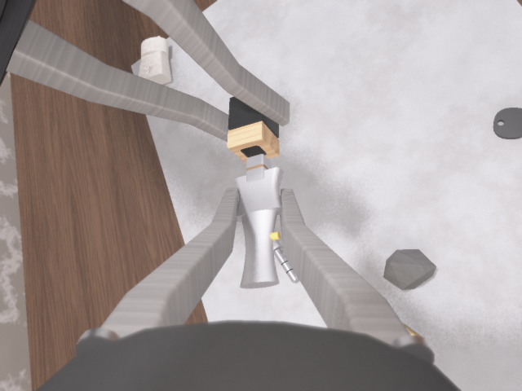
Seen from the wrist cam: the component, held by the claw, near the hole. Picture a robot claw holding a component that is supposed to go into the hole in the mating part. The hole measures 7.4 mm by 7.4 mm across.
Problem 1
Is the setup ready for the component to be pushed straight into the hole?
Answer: Not yet. Swing the component's tail end 3.2 degrees away from the viewer, pivoting on its tip. Move the component 1.9 mm to the left and 9.0 mm away from the viewer. Then slide it straight in.
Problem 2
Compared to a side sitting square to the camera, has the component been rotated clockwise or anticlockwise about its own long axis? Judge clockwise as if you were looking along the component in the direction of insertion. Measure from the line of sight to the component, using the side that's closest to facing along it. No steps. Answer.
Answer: Anticlockwise
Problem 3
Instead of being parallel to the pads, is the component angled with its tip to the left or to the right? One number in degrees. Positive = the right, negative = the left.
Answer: -1.5
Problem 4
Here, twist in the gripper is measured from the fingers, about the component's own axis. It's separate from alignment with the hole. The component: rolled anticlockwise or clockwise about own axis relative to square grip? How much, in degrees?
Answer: Anticlockwise, 28.3 degrees
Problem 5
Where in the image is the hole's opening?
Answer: (253, 152)
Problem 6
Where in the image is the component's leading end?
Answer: (258, 160)
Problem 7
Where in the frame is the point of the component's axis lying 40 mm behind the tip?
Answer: (259, 272)
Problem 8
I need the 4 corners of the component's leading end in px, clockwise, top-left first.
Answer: (245, 158), (263, 153), (272, 162), (254, 167)
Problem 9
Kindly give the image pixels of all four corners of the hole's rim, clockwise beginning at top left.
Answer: (240, 150), (257, 145), (266, 154), (249, 158)
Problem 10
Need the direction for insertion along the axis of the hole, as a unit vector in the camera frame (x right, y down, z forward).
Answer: [0.01, -0.91, 0.41]
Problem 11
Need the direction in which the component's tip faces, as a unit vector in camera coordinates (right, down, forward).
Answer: [-0.01, -0.89, 0.46]
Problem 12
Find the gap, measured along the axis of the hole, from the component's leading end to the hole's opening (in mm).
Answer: 8.6 mm
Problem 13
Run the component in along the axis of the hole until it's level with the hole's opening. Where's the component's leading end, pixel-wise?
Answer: (259, 139)
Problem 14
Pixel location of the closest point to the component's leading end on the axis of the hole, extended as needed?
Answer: (253, 172)
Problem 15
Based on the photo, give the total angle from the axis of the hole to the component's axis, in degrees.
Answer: 3.3 degrees
